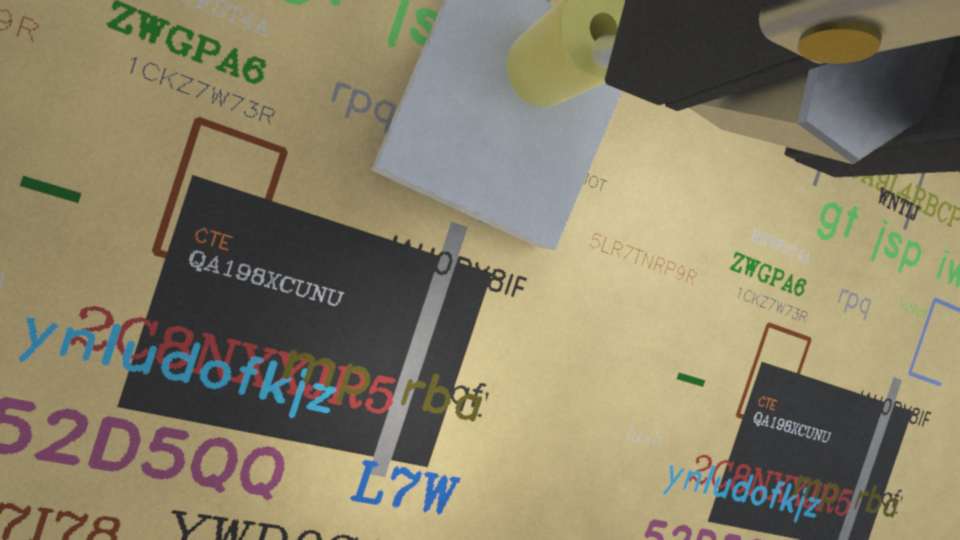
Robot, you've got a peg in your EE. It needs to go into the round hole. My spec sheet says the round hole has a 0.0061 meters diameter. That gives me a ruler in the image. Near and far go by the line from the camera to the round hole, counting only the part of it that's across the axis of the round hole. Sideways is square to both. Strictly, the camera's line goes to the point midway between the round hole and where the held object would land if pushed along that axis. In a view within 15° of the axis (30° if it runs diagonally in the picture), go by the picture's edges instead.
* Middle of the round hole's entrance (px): [603, 29]
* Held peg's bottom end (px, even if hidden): [603, 51]
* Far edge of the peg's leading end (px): [614, 45]
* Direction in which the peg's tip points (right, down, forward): [-0.22, -0.40, 0.89]
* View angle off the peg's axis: 25°
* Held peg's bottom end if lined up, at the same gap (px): [612, 23]
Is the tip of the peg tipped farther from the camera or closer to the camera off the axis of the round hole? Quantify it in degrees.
Farther, 12°
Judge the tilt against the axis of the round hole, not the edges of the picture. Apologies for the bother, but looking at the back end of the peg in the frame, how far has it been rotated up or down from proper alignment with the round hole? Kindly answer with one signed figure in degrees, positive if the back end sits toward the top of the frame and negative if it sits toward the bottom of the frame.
-13°
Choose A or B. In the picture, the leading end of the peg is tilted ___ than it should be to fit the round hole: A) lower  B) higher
B
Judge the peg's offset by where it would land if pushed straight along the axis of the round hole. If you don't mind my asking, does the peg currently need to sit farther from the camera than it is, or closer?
farther
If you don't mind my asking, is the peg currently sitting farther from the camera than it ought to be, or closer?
closer
